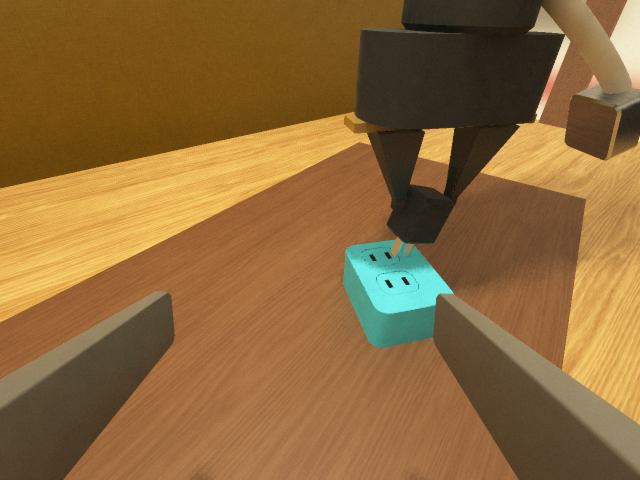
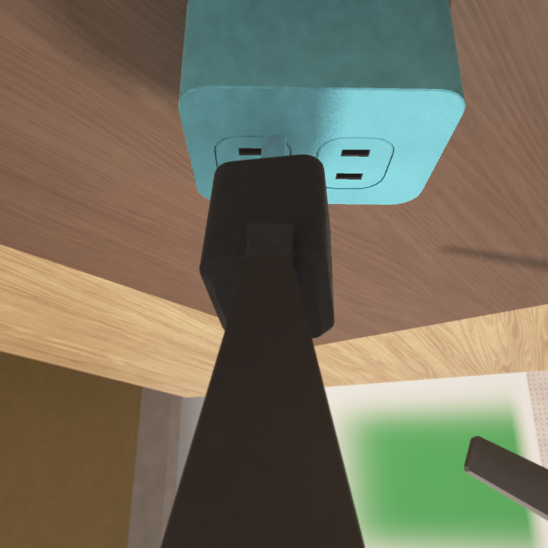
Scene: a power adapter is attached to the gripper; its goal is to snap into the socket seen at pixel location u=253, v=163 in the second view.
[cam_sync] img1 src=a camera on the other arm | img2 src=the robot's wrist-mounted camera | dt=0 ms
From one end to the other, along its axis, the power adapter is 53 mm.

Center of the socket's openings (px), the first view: (380, 256)
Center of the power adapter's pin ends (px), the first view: (399, 255)
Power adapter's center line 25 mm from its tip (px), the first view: (413, 227)
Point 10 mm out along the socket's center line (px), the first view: (382, 246)
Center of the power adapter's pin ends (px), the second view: (277, 154)
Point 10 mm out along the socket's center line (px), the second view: (252, 192)
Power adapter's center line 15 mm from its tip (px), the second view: (275, 191)
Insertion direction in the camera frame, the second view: [0.00, -0.93, 0.37]
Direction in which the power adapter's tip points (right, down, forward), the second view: [0.04, -0.78, 0.62]
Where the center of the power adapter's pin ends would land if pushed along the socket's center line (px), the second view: (277, 141)
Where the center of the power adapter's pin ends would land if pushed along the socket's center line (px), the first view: (398, 260)
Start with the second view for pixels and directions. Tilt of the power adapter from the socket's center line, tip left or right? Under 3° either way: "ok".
ok
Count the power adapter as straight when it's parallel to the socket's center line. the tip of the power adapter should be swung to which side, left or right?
left
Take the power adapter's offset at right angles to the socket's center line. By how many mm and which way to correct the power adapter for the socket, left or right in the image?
7.1 mm left
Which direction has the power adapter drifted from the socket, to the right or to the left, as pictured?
It has drifted to the right.
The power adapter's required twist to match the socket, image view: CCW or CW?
CW
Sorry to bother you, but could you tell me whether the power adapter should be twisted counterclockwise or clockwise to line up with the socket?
Clockwise
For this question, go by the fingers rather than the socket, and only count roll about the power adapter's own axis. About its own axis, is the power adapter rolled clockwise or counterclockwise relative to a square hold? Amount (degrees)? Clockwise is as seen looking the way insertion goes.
10° counterclockwise
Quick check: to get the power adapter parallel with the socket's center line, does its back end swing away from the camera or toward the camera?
Away
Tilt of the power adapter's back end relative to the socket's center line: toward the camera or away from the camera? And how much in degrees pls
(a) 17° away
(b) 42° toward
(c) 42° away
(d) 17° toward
d
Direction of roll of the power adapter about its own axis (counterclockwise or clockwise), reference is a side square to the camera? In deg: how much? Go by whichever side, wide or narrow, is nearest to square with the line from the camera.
11° counterclockwise
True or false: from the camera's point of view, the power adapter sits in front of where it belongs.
True
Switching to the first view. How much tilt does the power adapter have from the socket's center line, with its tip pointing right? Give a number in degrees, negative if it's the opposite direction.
-13
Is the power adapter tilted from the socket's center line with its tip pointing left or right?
Left
